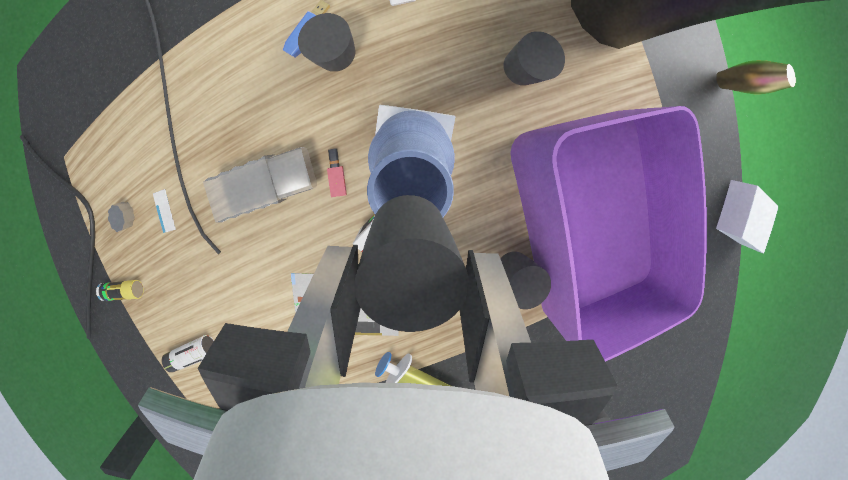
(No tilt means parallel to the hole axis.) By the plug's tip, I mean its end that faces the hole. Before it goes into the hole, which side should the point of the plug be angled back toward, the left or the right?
It should be angled back toward the right.
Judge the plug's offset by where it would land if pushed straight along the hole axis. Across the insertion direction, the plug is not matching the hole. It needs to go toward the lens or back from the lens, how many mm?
Toward the lens, 8.1 mm.
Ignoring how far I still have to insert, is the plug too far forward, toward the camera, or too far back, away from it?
It's too far back.
